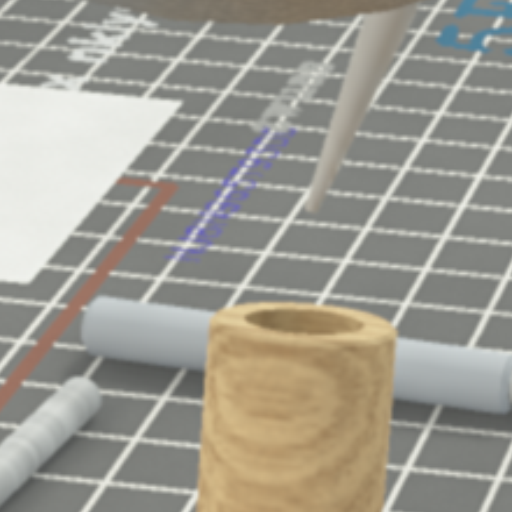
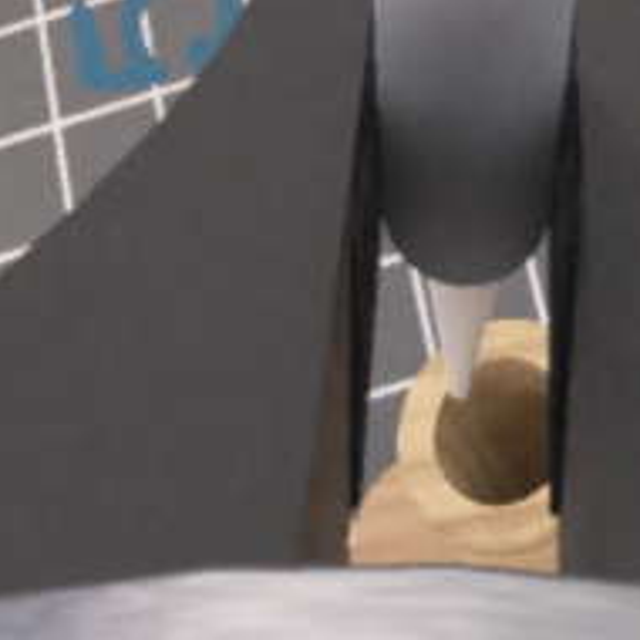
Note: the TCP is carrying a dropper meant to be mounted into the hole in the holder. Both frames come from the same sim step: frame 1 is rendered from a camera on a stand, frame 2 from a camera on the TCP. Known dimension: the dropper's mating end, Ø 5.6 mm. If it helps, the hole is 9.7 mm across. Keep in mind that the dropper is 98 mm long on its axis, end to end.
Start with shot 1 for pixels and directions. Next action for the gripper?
Tilt the dropper's rear end 16° left and 9° away from the camera, pivoting on its leading end. Then guide it straight in.
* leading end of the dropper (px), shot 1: (311, 209)
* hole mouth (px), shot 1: (304, 321)
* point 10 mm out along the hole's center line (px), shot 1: (313, 200)
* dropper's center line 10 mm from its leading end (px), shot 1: (355, 99)
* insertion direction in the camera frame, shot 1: [-0.10, 0.98, 0.18]
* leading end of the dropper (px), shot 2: (459, 391)
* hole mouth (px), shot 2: (501, 430)
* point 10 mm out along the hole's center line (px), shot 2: (455, 382)
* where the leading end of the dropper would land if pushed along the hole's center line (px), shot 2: (501, 435)
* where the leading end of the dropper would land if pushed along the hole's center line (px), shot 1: (302, 322)
